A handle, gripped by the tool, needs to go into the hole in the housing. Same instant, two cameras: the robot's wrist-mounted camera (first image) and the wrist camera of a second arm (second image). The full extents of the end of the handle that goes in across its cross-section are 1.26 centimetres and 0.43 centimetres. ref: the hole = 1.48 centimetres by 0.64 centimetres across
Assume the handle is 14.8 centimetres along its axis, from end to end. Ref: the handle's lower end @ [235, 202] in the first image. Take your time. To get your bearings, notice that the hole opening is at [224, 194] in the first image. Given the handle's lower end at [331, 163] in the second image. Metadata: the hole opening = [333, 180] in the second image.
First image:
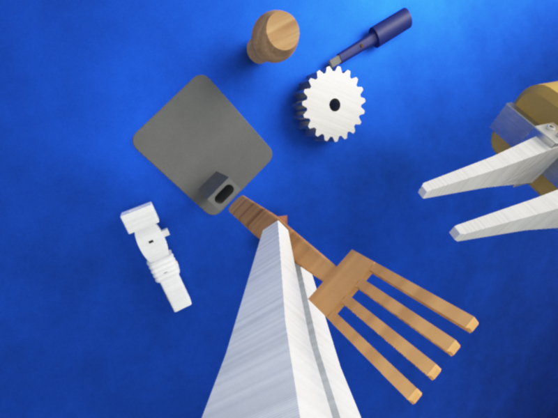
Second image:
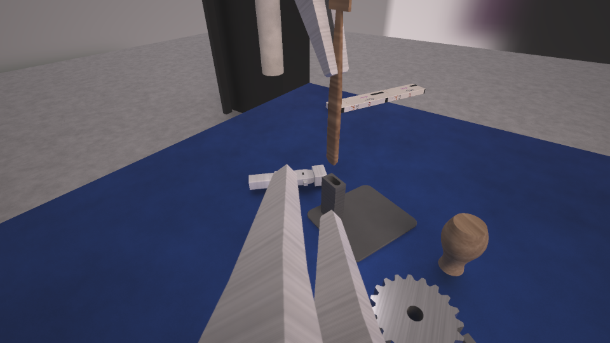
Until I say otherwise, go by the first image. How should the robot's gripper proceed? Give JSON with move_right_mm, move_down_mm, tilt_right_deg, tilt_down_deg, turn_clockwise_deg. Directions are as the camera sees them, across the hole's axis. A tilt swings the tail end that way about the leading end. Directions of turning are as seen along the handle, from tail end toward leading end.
{"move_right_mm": -2.3, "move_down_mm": -2.2, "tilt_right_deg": 0, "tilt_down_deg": 0, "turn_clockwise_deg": 0}
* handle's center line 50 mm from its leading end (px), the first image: [262, 223]
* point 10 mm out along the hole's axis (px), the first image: [227, 196]
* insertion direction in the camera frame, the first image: [-0.37, -0.20, 0.91]
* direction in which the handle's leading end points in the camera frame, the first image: [-0.37, -0.20, 0.91]
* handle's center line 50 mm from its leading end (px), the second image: [334, 105]
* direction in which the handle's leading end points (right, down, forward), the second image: [0.01, 0.81, 0.58]
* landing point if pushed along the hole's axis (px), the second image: [330, 181]
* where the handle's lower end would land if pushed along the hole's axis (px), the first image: [228, 197]
